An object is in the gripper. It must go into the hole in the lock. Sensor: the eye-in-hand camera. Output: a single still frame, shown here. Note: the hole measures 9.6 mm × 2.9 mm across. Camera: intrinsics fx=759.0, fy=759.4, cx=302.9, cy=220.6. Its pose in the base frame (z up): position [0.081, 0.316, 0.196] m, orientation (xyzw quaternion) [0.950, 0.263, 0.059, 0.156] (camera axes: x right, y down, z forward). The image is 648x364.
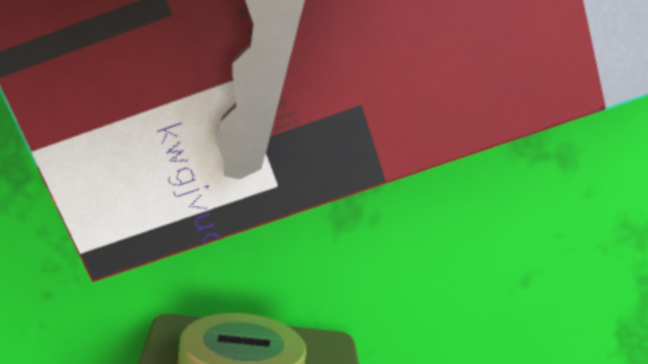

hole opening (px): (243, 340)
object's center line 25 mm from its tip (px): (263, 39)
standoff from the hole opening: 31 mm
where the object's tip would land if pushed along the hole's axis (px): (215, 338)
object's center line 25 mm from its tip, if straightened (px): (248, 23)
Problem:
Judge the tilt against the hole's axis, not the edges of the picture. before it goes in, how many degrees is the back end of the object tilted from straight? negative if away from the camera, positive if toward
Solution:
+18.6°
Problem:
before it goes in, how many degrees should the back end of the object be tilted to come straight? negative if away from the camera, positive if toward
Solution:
-18.6°
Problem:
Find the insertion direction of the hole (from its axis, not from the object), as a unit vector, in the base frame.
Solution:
[0.40, -0.92, 0.00]
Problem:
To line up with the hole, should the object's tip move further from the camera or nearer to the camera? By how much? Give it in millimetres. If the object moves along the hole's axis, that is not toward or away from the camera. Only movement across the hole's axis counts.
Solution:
0 mm
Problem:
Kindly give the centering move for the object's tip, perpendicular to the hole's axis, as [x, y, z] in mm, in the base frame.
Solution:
[4.8, 2.1, -0.2]
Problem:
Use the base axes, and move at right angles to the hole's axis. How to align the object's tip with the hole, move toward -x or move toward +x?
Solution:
+x
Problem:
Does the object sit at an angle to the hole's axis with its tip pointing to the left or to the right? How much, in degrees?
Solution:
left, 6.0°
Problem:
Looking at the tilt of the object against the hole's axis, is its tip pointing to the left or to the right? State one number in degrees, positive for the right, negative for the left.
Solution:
-6.0
